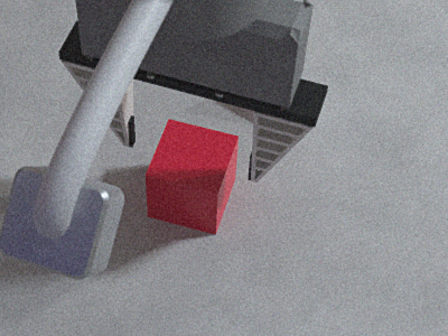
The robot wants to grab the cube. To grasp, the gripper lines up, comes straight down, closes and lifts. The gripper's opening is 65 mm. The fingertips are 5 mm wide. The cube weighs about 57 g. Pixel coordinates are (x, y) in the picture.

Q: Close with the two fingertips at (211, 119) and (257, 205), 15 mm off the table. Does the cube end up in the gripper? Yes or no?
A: No
